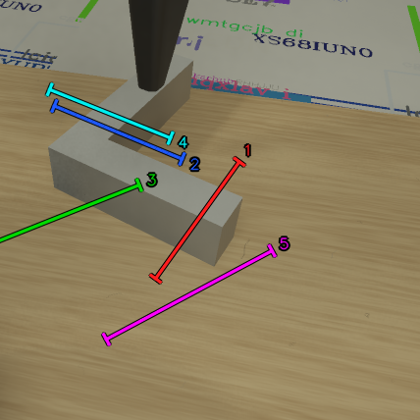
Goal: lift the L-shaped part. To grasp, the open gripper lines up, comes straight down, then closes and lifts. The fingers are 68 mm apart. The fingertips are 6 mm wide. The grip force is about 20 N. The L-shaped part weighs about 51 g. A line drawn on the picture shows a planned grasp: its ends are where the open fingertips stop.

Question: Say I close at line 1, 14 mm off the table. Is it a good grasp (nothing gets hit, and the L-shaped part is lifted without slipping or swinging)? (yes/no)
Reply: yes
